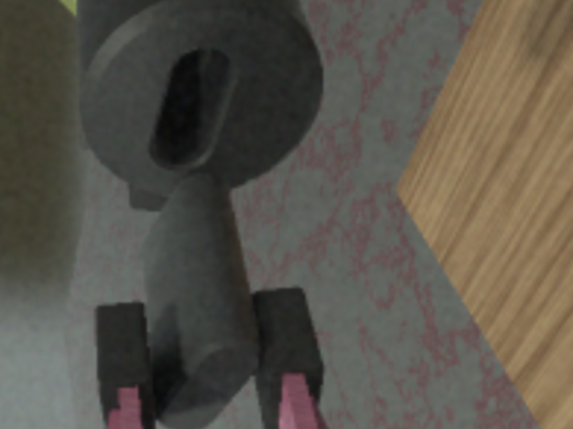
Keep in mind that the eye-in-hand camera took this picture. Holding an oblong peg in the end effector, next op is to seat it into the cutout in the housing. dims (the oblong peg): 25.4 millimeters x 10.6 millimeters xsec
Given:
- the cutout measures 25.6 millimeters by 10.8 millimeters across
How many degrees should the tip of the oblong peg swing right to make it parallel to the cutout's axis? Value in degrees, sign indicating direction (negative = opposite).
0

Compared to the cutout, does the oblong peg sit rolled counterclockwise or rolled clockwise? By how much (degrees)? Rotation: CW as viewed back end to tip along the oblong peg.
11° clockwise

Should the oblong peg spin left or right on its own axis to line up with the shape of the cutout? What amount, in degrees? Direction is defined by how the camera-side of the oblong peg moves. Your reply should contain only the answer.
11° left

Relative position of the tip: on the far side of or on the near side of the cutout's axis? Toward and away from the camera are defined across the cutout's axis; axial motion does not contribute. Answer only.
far side

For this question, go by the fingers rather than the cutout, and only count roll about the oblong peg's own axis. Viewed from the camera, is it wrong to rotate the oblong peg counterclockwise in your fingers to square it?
No

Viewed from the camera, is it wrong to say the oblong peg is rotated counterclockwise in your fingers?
Yes

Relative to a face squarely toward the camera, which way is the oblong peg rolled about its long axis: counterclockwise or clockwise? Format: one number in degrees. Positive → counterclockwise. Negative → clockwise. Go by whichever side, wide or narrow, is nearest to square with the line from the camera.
-31
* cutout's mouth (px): (191, 112)
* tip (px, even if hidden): (182, 220)
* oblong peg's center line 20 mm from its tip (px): (193, 297)
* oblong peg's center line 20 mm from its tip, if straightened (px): (194, 296)
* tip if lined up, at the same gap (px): (197, 145)
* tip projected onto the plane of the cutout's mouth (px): (177, 187)
